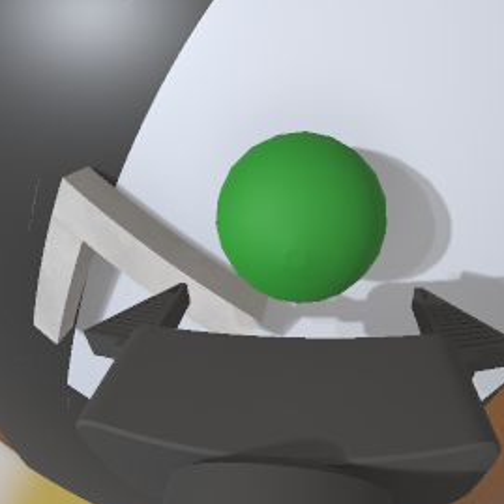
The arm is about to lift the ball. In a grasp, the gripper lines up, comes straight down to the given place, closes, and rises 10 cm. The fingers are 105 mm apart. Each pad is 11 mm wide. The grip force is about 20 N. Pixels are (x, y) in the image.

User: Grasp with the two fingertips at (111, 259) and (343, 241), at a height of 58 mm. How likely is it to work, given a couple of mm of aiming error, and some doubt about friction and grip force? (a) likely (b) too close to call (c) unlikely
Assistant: c
